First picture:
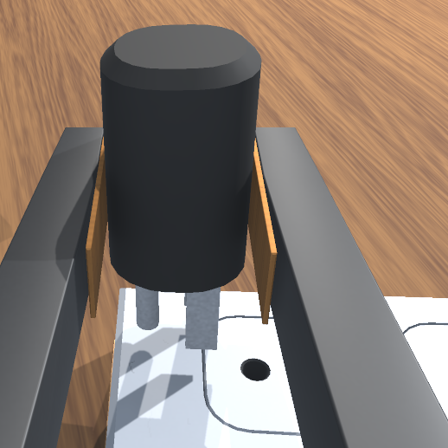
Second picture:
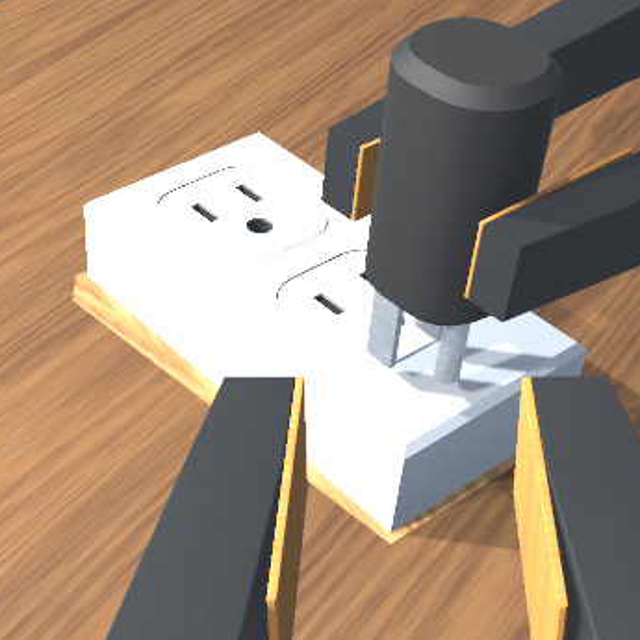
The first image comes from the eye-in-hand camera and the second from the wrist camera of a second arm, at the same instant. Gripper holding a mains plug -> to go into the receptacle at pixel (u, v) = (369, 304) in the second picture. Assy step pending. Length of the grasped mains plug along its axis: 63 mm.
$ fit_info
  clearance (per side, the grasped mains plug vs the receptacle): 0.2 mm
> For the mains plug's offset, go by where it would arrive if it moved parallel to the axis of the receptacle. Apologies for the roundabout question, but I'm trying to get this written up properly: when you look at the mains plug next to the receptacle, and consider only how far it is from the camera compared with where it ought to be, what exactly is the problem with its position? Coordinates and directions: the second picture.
It's too close to the camera
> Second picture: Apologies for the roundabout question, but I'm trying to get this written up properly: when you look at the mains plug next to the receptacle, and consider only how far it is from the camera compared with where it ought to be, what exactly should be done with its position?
Move it farther from the camera
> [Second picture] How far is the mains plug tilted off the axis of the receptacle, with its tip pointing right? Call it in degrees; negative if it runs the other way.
0
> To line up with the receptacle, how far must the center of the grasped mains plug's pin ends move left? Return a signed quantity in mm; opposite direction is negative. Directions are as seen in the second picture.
+12.1
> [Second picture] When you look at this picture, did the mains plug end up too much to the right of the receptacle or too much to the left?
right
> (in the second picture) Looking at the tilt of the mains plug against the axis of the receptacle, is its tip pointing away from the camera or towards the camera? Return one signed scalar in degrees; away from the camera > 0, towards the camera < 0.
+1
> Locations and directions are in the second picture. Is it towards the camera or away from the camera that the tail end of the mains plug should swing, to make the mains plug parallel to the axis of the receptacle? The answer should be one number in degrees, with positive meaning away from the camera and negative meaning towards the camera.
+1
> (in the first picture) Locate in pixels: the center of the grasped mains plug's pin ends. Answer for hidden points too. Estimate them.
(175,324)
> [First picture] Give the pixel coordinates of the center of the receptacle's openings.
(285,370)
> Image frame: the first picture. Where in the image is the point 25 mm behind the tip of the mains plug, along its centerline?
(176,230)
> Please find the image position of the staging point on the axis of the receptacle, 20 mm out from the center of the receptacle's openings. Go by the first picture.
(296,298)
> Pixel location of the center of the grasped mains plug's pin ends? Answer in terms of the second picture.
(423,360)
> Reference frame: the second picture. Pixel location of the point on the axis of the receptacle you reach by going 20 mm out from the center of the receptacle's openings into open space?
(381,222)
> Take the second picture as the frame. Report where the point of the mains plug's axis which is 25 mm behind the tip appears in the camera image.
(442,253)
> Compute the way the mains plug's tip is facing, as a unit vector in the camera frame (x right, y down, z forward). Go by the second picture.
[-0.01, 0.69, 0.73]
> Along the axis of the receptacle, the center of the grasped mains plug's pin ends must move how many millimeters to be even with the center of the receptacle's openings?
4.1 mm
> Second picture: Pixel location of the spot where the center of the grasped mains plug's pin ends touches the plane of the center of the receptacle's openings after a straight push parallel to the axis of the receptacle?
(420,377)
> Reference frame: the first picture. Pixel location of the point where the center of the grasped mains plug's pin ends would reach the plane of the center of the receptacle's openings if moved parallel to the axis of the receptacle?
(175,338)
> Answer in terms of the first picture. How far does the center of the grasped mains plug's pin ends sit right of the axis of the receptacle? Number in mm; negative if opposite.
-22.8
